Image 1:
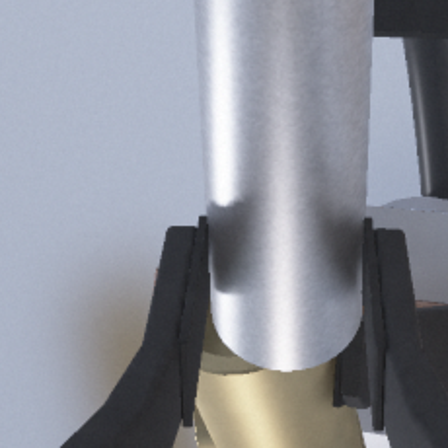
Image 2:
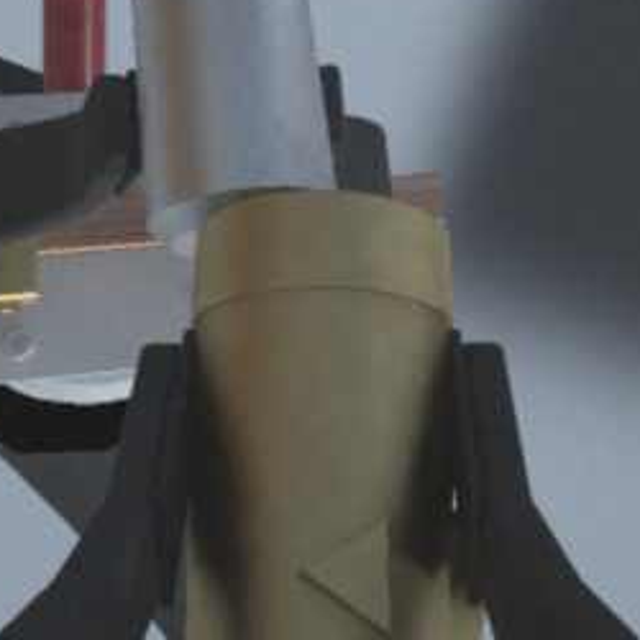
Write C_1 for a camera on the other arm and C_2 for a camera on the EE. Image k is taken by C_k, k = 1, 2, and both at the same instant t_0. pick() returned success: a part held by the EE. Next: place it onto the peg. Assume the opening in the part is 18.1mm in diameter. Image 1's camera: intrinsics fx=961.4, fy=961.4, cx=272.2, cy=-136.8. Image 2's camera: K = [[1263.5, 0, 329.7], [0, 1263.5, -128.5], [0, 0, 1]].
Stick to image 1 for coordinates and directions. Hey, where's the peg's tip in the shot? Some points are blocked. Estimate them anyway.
(287, 314)
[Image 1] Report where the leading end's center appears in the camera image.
(242, 287)
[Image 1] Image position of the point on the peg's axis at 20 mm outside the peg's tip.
(288, 424)
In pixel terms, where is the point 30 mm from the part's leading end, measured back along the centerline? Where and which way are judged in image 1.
(285, 420)
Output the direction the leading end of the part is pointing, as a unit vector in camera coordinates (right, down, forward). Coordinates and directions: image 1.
[-0.18, -0.84, -0.50]
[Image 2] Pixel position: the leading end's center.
(322, 240)
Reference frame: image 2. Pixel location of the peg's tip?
(245, 237)
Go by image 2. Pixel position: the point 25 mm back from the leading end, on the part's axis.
(321, 559)
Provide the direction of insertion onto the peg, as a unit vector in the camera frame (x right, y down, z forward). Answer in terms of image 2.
[-0.14, -0.86, 0.49]
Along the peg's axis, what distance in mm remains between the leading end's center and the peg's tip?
2.2 mm
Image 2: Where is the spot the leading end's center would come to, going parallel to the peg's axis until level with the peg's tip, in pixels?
(319, 215)
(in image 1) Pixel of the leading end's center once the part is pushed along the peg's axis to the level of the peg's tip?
(242, 274)
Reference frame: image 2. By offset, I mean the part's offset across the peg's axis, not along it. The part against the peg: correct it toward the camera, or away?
away
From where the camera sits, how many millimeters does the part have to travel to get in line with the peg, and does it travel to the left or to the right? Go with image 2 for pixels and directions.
6.8 mm, to the left
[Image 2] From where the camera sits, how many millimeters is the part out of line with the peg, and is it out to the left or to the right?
6.8 mm, to the right
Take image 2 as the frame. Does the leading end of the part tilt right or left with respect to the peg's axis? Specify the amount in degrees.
Right, 8°
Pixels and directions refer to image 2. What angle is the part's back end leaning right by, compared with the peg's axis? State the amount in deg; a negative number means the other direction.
-8
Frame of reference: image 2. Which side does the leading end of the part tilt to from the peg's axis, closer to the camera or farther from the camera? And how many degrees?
Farther, 8°
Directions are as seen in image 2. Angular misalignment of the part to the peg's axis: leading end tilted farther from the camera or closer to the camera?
Farther
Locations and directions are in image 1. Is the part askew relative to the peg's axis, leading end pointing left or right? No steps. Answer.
Left
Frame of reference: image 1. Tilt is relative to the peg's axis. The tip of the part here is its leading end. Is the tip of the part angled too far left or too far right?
Too far left
